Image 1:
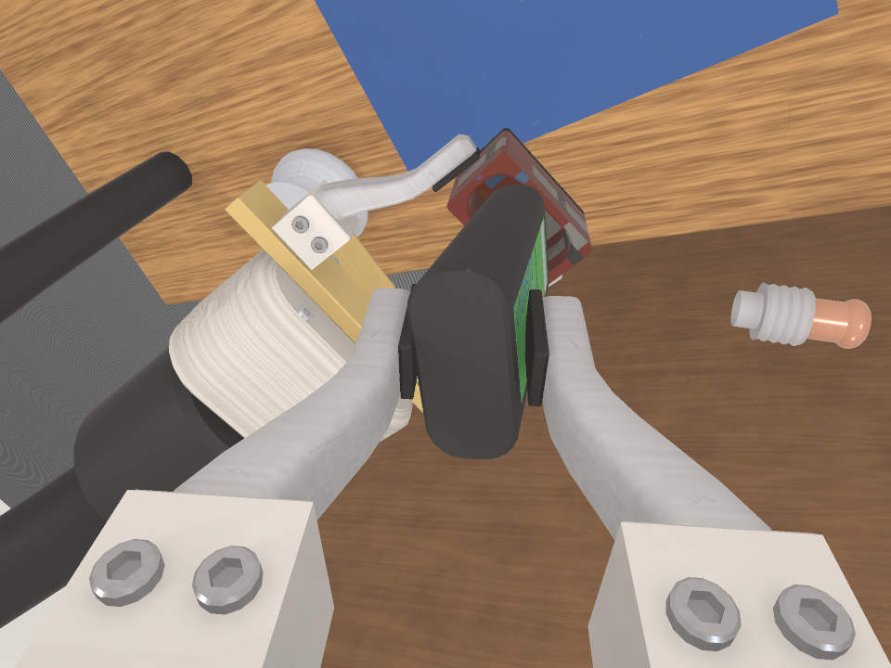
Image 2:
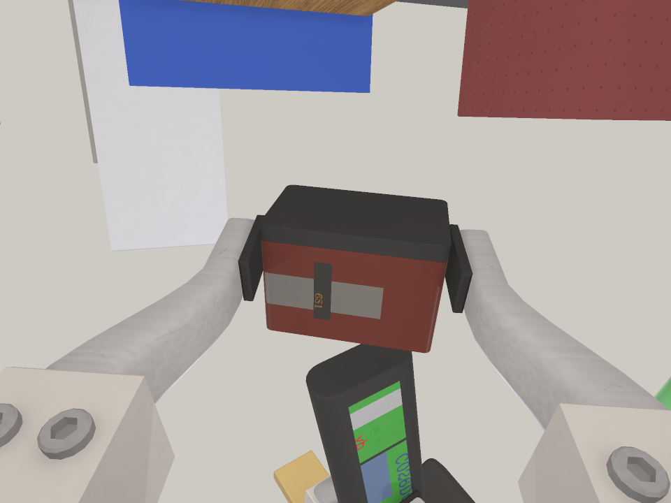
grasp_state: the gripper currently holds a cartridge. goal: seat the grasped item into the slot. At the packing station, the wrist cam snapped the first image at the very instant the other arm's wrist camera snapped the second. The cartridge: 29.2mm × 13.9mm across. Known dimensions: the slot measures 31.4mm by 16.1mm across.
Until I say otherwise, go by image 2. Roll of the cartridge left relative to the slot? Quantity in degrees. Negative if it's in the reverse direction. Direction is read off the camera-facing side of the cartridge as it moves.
-36.5

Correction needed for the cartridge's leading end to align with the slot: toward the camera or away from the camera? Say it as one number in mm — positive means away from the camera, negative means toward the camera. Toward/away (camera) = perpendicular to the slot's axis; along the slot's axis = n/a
-1.4

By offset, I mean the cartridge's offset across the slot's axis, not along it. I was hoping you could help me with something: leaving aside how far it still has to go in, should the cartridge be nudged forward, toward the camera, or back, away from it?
forward

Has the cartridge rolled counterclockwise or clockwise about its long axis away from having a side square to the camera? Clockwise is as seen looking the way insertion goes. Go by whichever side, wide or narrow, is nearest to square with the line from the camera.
clockwise

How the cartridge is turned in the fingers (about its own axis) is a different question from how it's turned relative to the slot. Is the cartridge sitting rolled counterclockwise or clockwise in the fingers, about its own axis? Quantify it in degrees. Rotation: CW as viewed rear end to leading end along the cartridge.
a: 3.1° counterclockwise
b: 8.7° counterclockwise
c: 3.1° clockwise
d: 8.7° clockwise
b

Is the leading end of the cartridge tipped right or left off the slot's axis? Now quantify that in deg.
10.7° left

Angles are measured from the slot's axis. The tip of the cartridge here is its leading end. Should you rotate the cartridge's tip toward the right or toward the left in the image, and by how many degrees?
Toward the right, 10.7°
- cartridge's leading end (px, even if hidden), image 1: (518, 245)
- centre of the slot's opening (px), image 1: (520, 228)
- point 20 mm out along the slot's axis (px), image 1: (519, 260)
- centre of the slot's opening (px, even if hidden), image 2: (352, 311)
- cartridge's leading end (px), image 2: (359, 363)
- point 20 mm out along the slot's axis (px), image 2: (348, 371)
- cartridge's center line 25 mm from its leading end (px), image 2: (369, 425)
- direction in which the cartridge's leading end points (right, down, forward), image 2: [-0.15, -0.85, -0.50]
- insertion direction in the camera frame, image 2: [0.03, -0.86, -0.51]
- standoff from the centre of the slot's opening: 18.3 mm
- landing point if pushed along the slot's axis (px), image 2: (363, 308)
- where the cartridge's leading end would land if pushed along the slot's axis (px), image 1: (518, 217)
